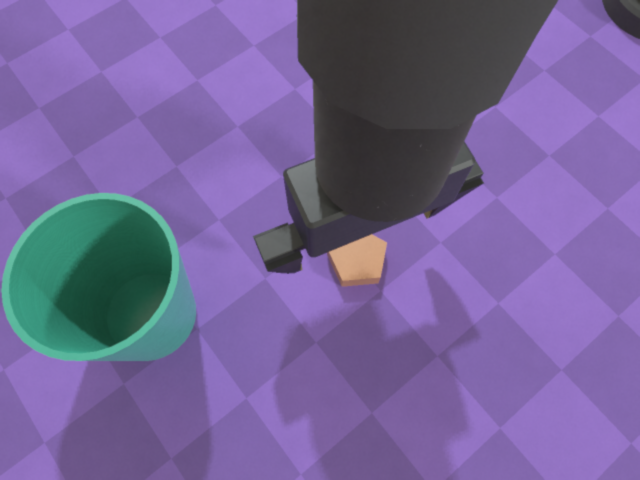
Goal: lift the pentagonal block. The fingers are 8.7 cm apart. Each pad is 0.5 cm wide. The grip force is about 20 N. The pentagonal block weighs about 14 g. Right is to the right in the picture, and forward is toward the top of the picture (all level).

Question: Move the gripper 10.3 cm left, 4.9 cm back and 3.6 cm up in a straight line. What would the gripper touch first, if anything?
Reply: The cup
